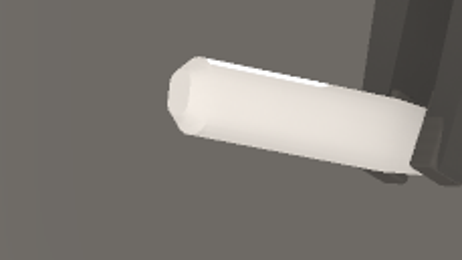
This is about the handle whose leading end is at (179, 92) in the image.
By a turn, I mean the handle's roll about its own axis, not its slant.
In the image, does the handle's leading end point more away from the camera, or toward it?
Toward
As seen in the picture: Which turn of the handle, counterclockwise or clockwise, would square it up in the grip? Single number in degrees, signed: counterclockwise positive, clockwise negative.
-2
